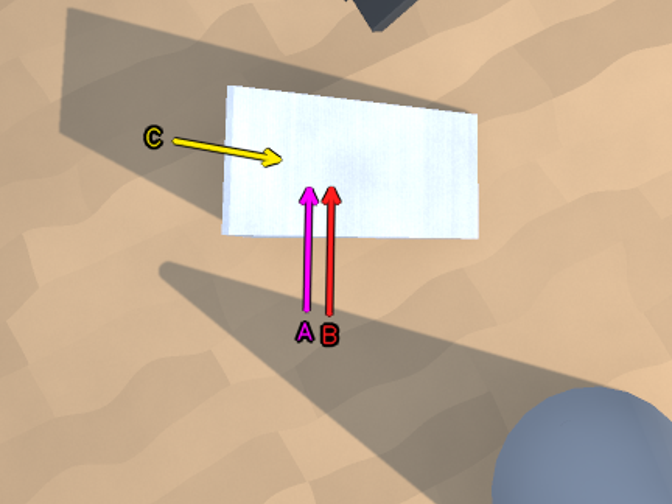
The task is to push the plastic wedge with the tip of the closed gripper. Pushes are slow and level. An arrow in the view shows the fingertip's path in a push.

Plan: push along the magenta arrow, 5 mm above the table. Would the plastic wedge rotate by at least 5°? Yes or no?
Yes

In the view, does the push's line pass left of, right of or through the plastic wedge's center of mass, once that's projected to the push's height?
Left of it

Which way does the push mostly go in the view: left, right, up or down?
up
